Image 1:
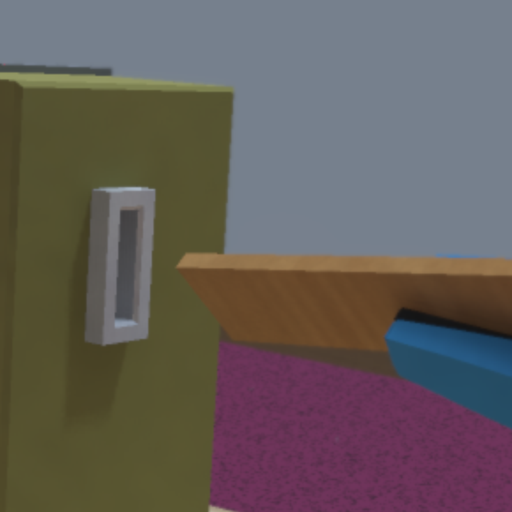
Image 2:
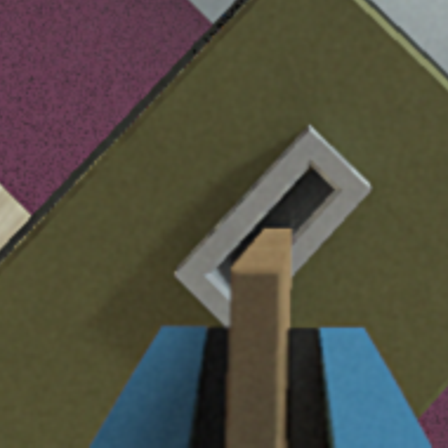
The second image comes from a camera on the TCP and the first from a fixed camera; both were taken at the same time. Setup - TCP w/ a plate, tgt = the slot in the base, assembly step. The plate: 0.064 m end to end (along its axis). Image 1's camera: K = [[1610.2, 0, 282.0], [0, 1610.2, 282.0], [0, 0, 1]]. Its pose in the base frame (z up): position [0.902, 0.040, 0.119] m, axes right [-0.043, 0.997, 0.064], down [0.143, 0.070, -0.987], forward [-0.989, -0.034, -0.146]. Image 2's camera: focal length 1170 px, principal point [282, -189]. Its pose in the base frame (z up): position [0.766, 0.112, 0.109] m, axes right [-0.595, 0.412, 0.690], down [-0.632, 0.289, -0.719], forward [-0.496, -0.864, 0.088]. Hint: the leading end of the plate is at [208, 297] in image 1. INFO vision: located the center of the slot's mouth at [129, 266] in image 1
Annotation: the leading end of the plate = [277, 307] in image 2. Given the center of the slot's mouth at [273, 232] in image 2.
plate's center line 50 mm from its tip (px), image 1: [485, 309]
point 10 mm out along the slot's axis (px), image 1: [181, 276]
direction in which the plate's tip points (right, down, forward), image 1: [-0.70, -0.02, 0.71]
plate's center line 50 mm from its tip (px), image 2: [262, 385]
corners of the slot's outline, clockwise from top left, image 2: [310, 166], [335, 190], [235, 299], [210, 274]
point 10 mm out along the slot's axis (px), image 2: [272, 254]
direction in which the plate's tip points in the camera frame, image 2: [0.01, 0.31, 0.95]
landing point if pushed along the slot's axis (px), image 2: [277, 274]
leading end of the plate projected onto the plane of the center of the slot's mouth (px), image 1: [144, 285]
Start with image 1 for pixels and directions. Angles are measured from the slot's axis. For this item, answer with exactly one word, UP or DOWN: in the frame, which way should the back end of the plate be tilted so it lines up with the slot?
DOWN
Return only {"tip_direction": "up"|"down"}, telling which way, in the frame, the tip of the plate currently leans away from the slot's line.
{"tip_direction": "down"}
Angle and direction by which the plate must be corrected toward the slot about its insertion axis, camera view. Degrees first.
43° clockwise
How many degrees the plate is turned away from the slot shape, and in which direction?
43° counterclockwise
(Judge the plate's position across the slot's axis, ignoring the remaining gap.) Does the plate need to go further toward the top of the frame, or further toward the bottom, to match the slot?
Further toward the top
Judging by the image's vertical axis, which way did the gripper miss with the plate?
Down
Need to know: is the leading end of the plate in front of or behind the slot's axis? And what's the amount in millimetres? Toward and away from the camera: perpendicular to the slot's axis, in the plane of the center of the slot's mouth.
behind, 4 mm
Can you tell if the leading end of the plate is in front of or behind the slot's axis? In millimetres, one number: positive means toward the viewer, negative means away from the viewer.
-4
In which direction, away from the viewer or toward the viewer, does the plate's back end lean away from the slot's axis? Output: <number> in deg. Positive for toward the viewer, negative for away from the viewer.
+9
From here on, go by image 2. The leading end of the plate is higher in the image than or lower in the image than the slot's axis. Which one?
lower
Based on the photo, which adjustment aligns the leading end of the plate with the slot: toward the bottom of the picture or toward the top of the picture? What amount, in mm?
up, 5 mm
